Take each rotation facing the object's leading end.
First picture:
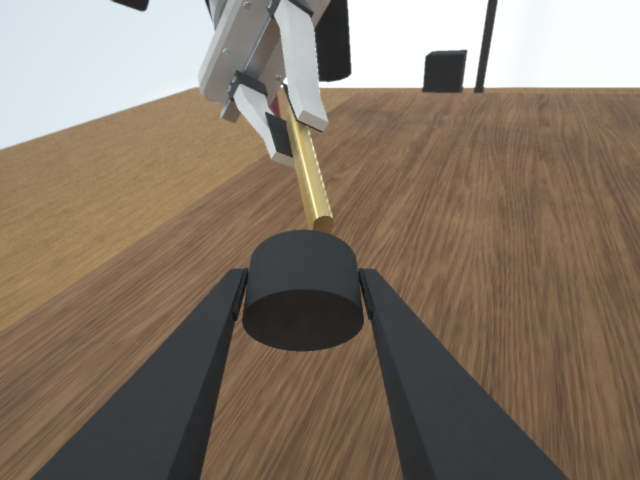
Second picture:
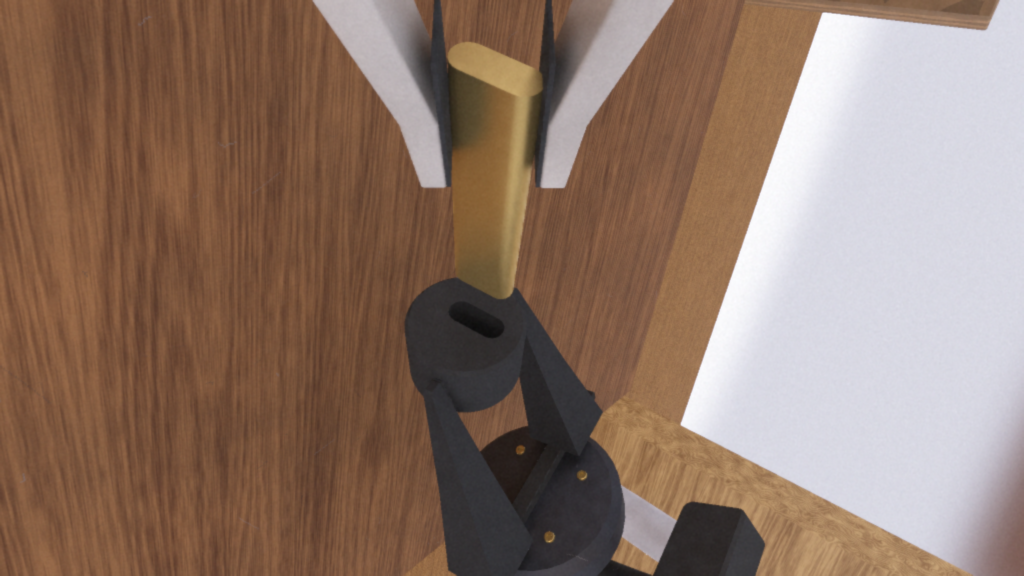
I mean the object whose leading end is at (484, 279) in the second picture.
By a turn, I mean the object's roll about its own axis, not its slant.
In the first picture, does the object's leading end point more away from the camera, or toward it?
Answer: toward
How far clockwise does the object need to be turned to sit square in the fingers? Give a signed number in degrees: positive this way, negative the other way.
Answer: 30
